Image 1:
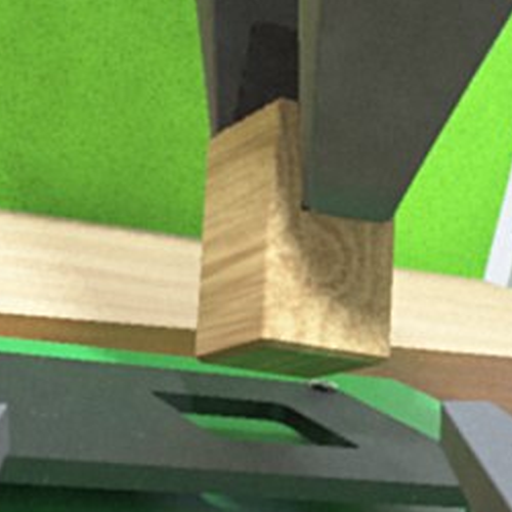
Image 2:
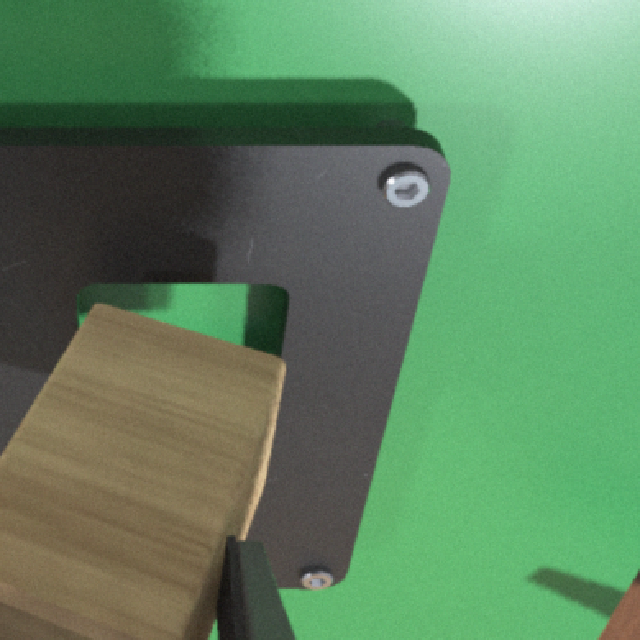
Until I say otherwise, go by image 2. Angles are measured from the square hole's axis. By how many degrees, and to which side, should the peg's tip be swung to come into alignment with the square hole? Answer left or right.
22 degrees, left

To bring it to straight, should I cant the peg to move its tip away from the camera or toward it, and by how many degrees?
Tip toward the camera, 4°

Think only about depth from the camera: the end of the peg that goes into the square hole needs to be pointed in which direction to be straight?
Toward the camera

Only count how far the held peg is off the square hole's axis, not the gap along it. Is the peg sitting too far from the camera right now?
No

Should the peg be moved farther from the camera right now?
Yes

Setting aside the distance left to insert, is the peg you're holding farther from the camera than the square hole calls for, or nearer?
Nearer
